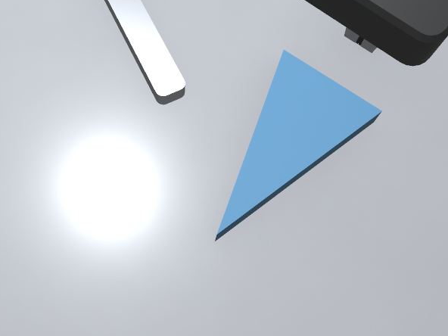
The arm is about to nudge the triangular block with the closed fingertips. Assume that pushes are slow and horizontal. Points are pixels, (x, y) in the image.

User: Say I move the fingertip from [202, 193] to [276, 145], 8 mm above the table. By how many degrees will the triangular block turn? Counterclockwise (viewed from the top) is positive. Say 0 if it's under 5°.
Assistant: 26
